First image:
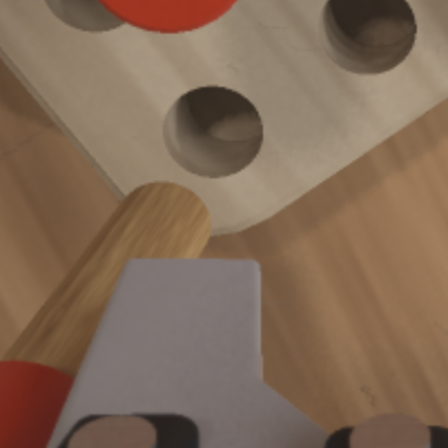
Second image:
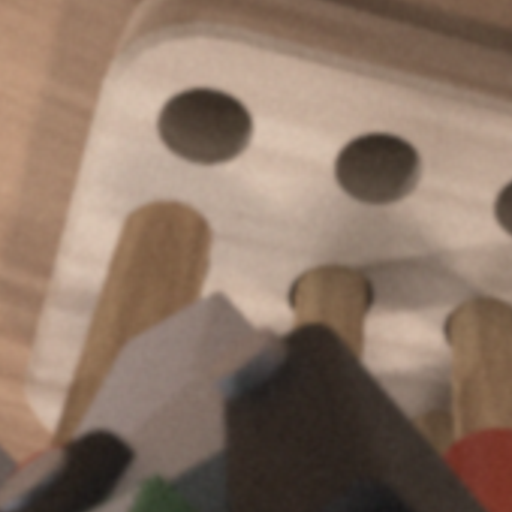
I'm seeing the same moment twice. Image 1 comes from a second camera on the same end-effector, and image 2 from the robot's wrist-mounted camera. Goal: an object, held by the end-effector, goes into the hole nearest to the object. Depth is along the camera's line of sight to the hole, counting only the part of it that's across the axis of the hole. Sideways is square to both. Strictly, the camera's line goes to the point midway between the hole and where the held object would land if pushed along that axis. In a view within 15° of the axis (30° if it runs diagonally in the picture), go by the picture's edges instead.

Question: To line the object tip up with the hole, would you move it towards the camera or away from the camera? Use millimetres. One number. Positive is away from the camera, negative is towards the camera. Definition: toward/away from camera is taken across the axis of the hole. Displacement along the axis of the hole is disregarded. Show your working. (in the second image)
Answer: The second image: leading end at (168, 233), hole at (206, 126)
The first image: leading end at (165, 221), hole at (213, 132)
Let g be the gap along the axis, d the offset away from the second image's camera, and s the offset to the right in the second image
s ≈ -1.0 mm
In the second image it looks 11.3 mm out along the axis: 0.51 g + 0.86 d = 11.3
In the first image it looks 9.3 mm out along the axis: 0.34 g - 0.87 d - 0.36 s = 9.3
Solving: g = 23.8 mm, d = -1.0 mm
Answer: 1.0
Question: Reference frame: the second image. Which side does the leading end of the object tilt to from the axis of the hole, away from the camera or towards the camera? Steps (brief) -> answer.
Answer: If it were straight, the object would be seen about 35° from end-on
It's seen about 32° from end-on
Its tail end leans 35 - 32 = 3° towards the camera, so its leading end points away from the camera
Answer: Away
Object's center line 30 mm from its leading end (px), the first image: (62, 376)
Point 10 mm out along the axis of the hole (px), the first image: (195, 161)
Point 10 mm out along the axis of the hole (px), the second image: (194, 172)
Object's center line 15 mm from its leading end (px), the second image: (145, 318)
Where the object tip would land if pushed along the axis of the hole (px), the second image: (198, 117)
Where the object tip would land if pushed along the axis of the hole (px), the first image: (211, 144)
